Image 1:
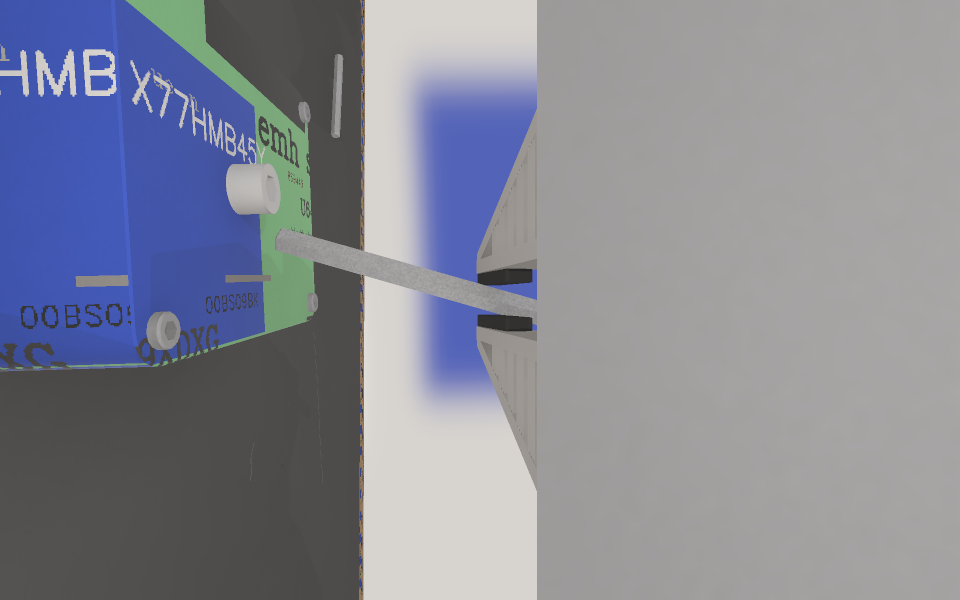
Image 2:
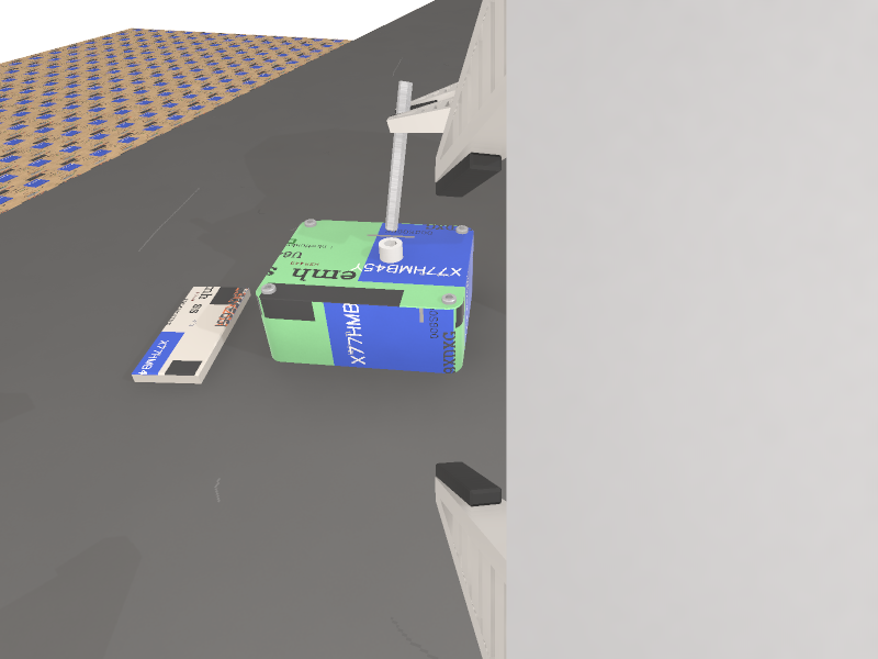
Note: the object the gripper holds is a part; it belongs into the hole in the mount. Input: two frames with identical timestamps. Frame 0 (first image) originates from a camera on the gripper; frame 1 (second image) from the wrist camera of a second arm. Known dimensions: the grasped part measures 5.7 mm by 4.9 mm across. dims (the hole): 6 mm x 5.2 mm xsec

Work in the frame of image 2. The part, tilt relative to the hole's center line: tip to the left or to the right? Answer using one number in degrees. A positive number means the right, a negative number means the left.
-10

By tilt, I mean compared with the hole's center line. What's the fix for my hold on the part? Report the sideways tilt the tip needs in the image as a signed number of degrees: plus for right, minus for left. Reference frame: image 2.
10°

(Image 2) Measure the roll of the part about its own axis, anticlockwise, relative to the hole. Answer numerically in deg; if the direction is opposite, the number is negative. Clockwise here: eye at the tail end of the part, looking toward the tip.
-2

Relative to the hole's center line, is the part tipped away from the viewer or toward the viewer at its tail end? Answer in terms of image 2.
Away

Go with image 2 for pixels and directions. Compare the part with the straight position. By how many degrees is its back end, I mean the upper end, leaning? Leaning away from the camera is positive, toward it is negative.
+15°

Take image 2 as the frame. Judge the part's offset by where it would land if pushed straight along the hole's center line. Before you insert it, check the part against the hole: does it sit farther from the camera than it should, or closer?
Farther

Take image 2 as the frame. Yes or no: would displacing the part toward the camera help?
Yes

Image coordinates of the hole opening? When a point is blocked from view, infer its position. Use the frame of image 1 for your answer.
(271, 189)

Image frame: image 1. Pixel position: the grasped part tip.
(280, 239)

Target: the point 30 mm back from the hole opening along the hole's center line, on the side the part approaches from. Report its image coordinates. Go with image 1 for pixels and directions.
(416, 186)

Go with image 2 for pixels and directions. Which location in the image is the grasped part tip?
(391, 229)

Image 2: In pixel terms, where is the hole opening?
(390, 243)

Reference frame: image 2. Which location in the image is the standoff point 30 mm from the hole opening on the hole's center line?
(385, 176)

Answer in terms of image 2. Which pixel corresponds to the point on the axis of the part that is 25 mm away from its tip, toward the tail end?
(396, 172)

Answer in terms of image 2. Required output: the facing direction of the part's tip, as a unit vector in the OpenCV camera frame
[-0.13, 0.92, 0.37]

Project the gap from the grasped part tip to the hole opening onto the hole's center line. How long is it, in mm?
0.8 mm

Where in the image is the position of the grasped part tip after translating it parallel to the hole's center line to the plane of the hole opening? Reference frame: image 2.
(391, 231)

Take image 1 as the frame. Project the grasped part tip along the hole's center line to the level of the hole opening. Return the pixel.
(276, 239)
